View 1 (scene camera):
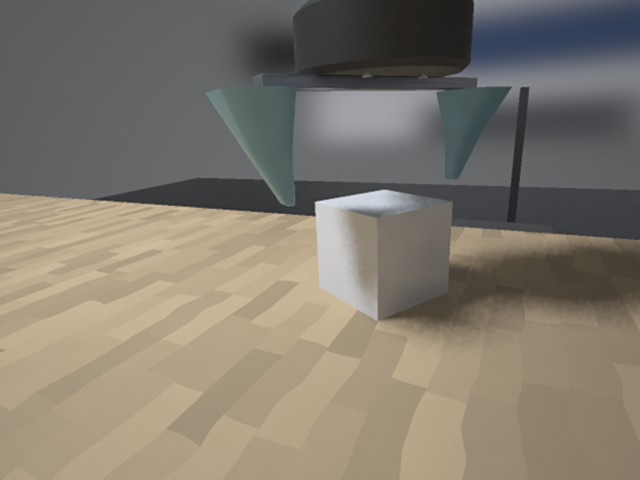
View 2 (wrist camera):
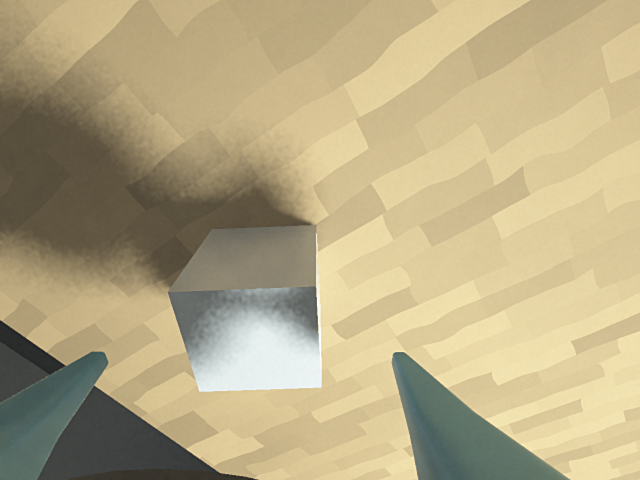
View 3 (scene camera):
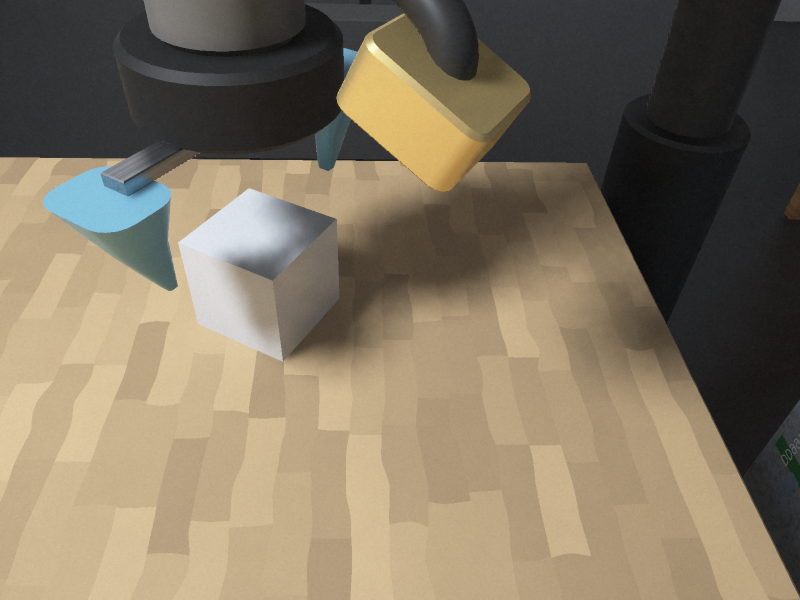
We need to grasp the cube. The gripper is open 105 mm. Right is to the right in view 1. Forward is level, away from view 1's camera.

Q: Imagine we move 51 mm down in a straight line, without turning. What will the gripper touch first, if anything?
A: Nothing
